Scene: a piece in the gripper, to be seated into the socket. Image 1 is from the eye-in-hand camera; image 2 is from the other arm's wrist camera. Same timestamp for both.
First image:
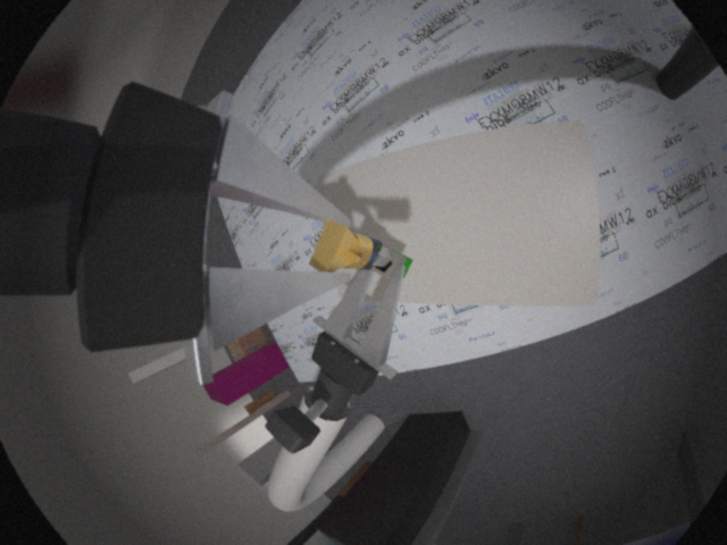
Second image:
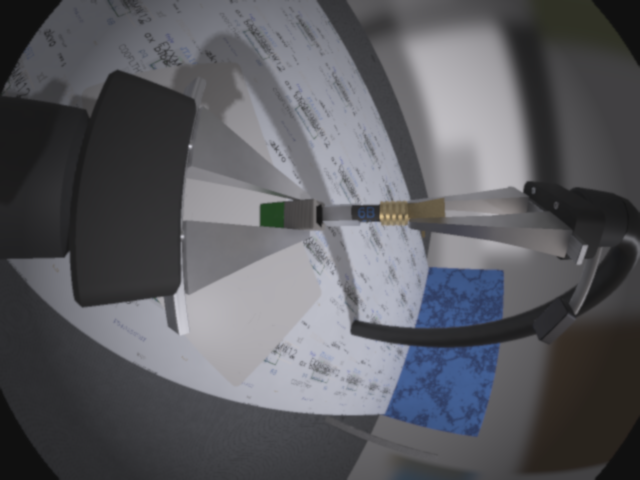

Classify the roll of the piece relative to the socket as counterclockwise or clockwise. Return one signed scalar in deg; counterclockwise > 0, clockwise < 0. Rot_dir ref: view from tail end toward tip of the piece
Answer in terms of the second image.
0
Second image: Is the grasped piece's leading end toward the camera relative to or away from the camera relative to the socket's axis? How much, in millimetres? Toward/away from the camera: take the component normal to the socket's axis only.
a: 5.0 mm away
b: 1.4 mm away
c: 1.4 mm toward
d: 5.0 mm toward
a
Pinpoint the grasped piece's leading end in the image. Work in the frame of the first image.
(383,256)
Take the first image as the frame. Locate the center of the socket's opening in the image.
(382,262)
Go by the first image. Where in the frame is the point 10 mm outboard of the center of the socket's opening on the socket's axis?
(378,261)
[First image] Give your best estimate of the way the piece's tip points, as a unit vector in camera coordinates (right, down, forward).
[0.45, 0.01, 0.90]
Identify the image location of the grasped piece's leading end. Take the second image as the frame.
(325,215)
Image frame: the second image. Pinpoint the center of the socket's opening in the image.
(319,215)
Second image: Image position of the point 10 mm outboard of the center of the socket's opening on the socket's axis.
(332,214)
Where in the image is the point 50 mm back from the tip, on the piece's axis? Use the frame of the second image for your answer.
(392,213)
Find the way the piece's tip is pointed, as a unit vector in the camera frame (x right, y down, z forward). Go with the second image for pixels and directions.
[-0.94, 0.00, 0.33]
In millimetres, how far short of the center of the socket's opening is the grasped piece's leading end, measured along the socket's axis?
2.7 mm
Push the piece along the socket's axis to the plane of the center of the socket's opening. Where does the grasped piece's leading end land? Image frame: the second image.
(322,215)
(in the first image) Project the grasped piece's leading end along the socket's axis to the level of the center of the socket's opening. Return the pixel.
(384,257)
